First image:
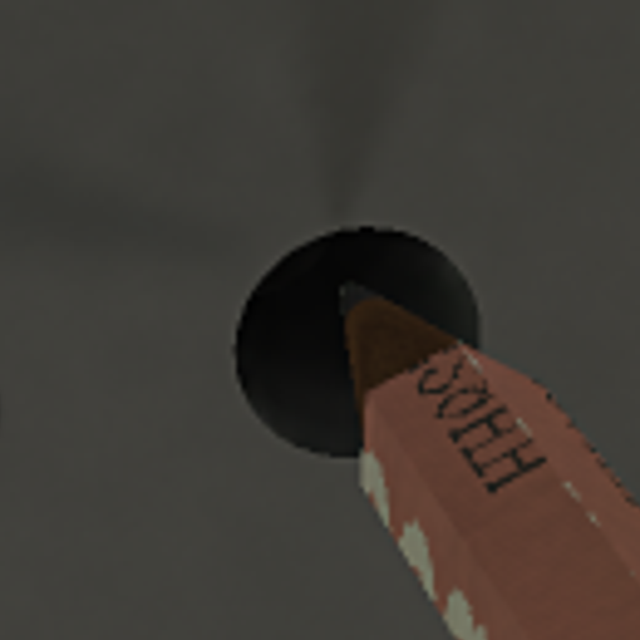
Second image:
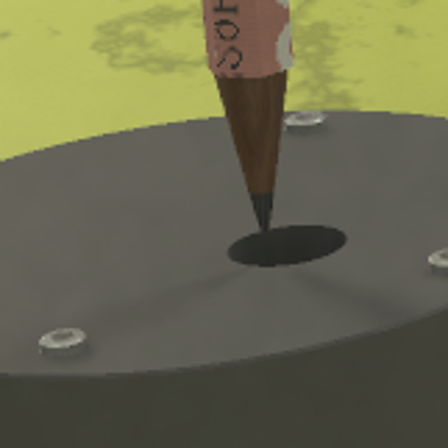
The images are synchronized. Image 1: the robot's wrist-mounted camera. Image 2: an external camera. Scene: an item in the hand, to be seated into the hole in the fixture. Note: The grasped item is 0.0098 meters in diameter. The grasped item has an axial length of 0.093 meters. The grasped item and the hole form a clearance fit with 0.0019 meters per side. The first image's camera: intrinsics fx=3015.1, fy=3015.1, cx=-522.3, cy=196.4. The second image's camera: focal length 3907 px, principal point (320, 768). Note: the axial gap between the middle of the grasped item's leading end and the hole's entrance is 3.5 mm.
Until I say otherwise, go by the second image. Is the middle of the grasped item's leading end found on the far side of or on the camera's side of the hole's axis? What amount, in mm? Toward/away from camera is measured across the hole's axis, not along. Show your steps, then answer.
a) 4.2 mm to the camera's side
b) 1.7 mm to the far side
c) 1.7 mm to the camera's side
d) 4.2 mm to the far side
The second image: leading end at (264, 230), hole at (287, 245)
The first image: leading end at (349, 290), hole at (357, 343)
Let g be the gap along the axis, d the offset away from the second image's camera, and s the offset to the right in the second image
s ≈ -2.2 mm
In the second image it looks 2.0 mm out along the axis: 0.95 g + 0.32 d = 2.0
In the first image it looks -2.6 mm out along the axis: 0.43 g + 0.89 d + 0.16 s = -2.6
Solving: g = 3.5 mm, d = -4.2 mm
Answer: a
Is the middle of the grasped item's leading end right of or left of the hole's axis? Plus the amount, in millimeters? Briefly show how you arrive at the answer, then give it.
Leading end at (264, 230), hole at (287, 245)
Gap along the axis ≈ 3.5 mm
Pushed straight in, it lands at (268, 260)
Its miss has a component of 19.9 px left
Scale that way ≈ 8.9 px/mm
Offset = 19.9 / 8.9 = 2.2 mm
Answer: left, 2.2 mm
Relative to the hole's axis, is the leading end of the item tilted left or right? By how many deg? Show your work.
Leading end at (264, 230)
20 mm back along its center line: (249, 53)
If it were straight, that would be at (241, 56)
The difference has a component of 8.1 px right
At about 9.15 px/mm, that's 8.1 / 9.15 = 0.9 mm
Its rear end leans asin(0.9 / 20) = 3° that way, so its leading end points left
Answer: left, 3 degrees
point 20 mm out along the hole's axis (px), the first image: (469, 483)
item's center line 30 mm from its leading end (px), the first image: (527, 543)
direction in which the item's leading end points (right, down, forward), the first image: [0.00, -0.35, 0.94]
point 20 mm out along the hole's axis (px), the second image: (264, 73)
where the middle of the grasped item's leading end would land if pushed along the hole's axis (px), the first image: (332, 269)
